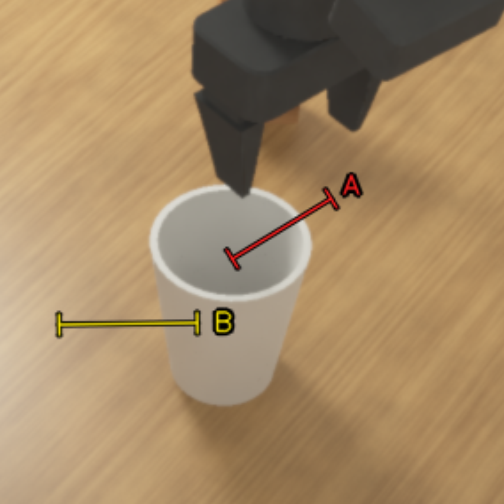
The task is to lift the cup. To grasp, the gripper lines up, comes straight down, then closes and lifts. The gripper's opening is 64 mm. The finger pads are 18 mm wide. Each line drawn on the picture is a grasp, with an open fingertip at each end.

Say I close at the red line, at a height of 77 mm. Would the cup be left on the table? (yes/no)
no
